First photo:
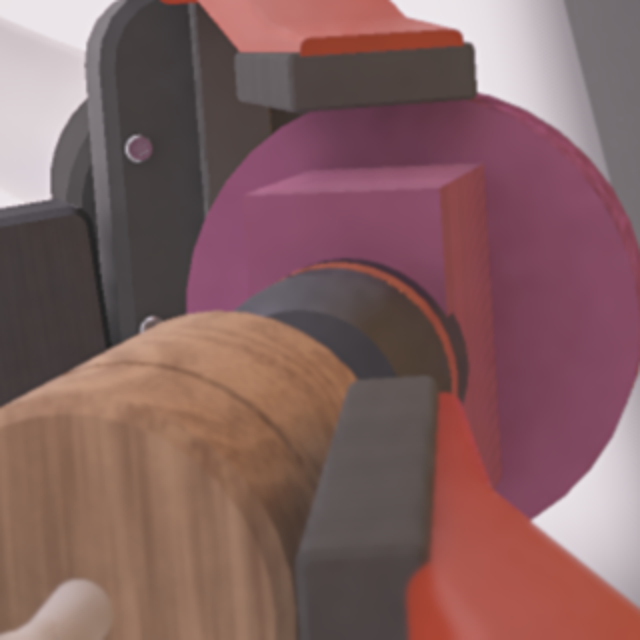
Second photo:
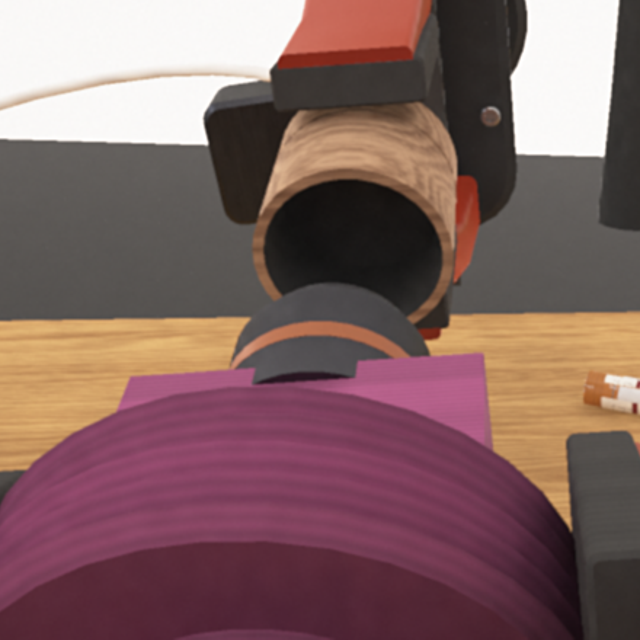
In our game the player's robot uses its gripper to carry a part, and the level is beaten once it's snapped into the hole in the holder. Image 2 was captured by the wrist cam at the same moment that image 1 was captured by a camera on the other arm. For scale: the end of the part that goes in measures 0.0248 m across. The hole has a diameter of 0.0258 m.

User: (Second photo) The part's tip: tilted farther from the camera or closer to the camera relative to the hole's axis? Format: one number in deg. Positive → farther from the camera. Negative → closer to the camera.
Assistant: 0
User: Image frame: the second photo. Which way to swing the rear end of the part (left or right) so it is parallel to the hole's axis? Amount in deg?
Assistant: 0°
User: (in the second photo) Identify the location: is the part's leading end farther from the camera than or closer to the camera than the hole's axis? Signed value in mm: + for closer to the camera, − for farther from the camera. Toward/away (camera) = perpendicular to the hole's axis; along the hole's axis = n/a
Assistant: 0.0
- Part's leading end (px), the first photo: [304, 412]
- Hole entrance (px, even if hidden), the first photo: [229, 480]
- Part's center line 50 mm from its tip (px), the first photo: [419, 312]
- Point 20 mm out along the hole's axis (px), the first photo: [300, 417]
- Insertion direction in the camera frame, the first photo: [-0.19, 0.10, -0.98]
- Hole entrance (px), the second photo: [353, 257]
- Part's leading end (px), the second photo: [337, 348]
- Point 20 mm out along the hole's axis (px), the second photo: [339, 340]
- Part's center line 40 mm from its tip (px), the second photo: [297, 593]
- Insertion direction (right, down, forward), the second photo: [-0.03, -0.57, 0.82]
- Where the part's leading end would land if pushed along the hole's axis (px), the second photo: [352, 257]
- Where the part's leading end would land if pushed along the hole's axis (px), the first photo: [228, 478]
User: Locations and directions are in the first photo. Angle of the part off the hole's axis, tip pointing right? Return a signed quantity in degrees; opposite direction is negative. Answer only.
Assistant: 0
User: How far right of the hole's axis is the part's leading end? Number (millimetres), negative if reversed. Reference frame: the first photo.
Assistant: -0.1
